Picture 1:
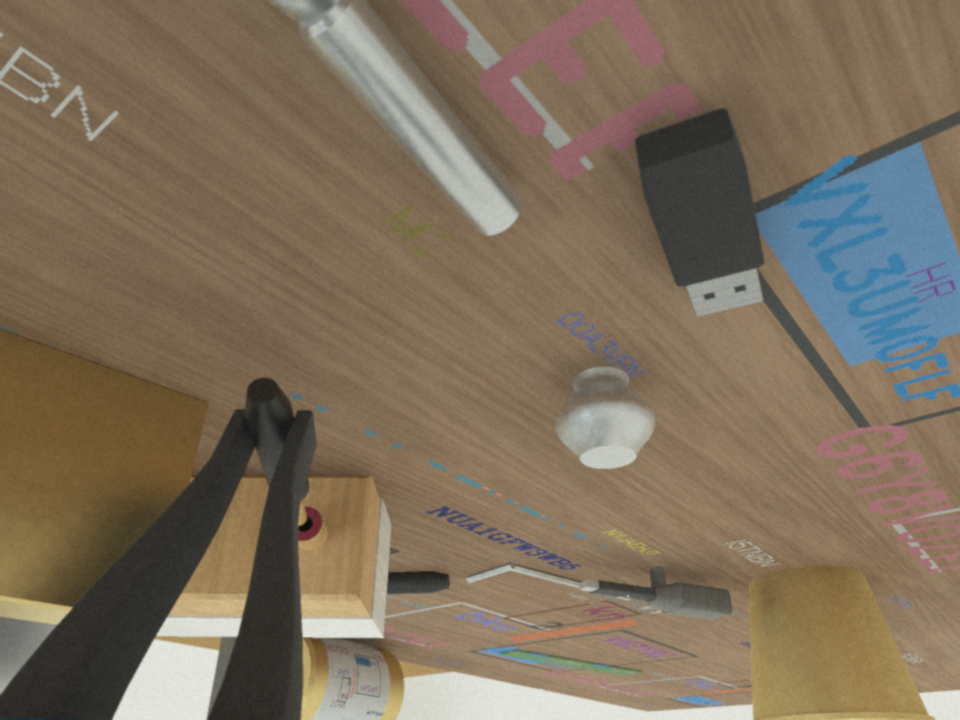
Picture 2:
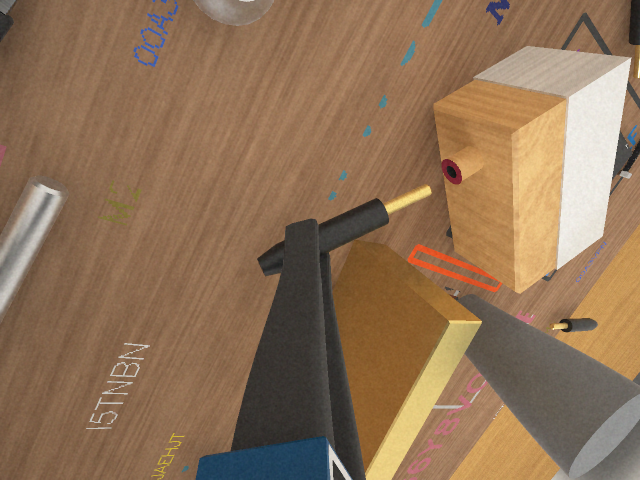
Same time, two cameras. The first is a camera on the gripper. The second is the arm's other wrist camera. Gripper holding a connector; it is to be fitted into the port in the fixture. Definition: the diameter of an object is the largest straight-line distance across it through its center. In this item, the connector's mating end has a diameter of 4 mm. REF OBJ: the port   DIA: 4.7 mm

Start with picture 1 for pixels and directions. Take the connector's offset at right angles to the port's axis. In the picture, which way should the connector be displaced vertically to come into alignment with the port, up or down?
Up
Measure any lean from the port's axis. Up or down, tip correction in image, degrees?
Up 4°
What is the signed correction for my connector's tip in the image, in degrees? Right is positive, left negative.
5°
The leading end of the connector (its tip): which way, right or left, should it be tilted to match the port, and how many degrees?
Right, 5°
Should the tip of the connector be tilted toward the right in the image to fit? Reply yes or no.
yes
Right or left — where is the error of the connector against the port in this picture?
Right
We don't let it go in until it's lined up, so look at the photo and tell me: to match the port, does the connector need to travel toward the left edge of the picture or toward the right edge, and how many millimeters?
Toward the left edge, 1.5 mm
